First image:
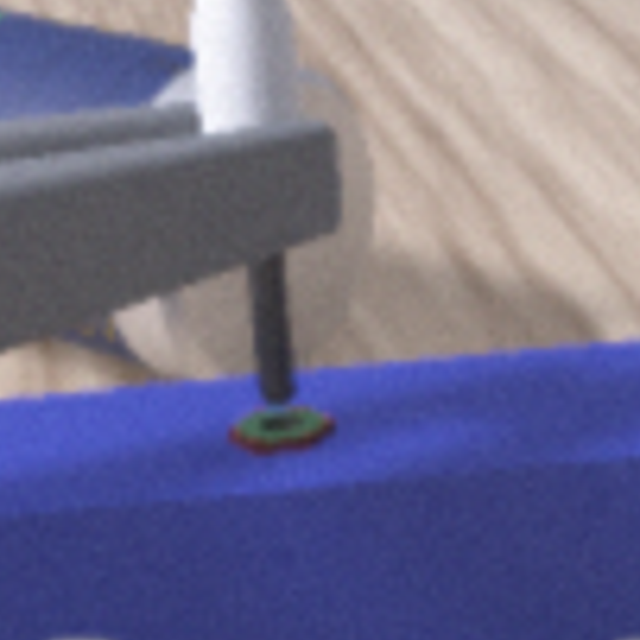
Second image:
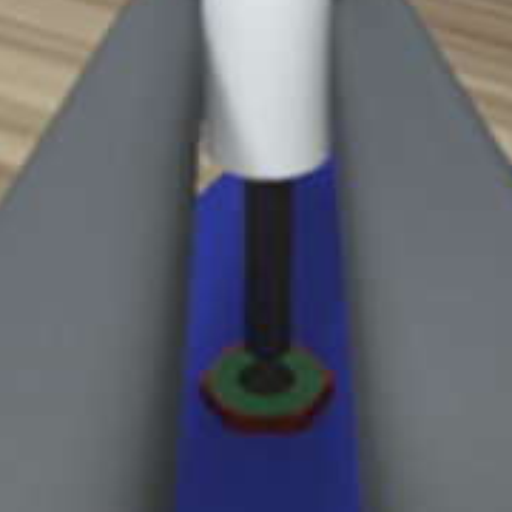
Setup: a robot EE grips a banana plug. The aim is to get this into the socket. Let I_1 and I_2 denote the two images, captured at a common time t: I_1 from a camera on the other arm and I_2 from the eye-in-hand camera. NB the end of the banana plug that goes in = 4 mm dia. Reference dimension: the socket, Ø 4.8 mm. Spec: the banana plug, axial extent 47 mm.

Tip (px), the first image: (278, 401)
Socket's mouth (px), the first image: (281, 423)
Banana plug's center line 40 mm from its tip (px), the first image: (243, 24)
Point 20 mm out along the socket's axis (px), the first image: (263, 239)
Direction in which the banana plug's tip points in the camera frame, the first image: [0.08, 0.97, 0.22]
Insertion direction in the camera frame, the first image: [0.08, 0.97, 0.22]
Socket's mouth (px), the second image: (266, 378)
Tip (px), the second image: (267, 351)
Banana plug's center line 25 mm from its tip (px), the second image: (267, 63)
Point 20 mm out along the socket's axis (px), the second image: (266, 150)
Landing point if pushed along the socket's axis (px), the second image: (267, 379)
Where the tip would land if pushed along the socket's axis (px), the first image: (280, 423)
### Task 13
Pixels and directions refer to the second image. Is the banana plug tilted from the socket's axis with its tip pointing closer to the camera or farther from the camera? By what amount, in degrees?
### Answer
0°
